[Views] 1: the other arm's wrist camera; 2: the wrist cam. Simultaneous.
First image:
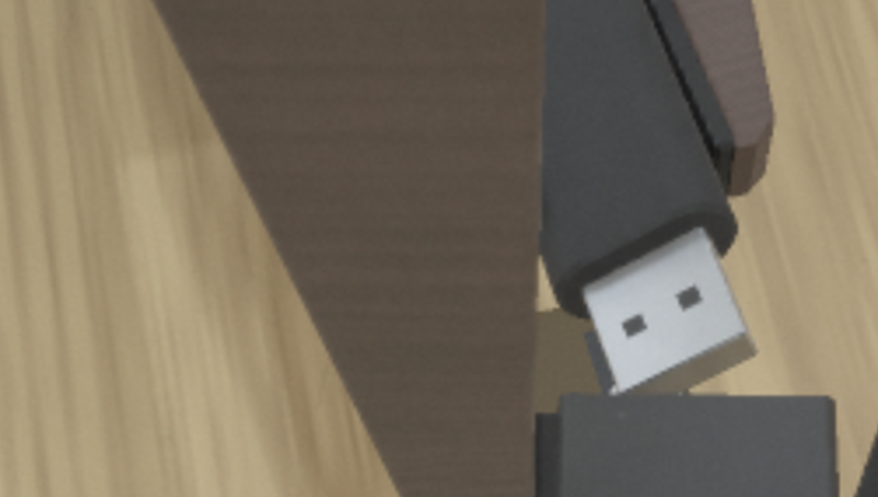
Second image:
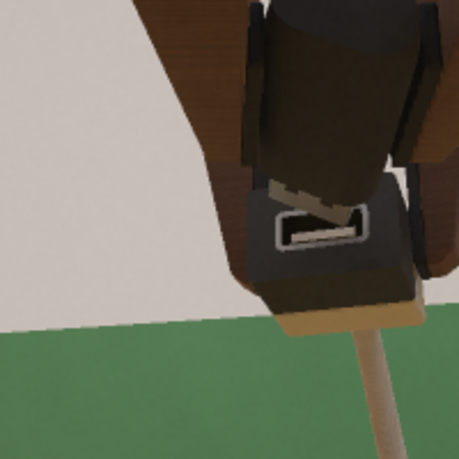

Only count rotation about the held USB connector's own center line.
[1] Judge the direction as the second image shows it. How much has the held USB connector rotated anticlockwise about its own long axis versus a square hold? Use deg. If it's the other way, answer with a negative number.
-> -24
